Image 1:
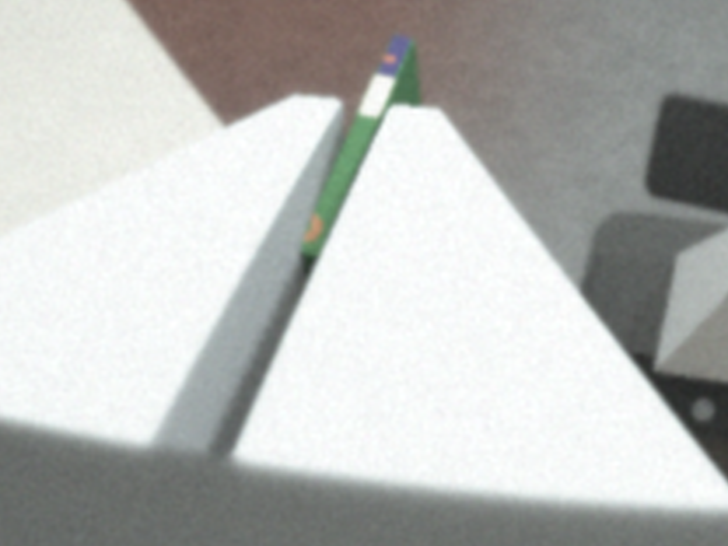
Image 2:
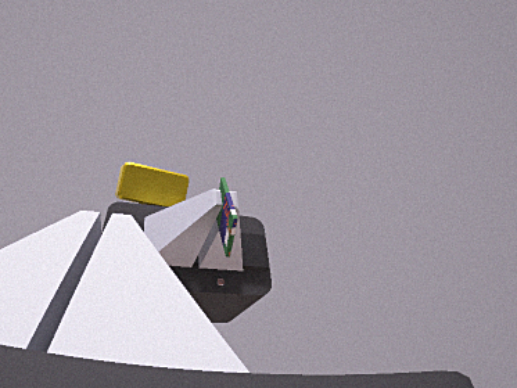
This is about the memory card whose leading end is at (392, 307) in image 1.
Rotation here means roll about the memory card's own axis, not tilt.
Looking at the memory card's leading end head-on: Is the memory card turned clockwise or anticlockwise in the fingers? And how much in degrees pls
10 degrees anticlockwise
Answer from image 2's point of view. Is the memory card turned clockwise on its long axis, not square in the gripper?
No
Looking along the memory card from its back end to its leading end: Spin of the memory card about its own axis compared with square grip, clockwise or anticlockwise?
Clockwise
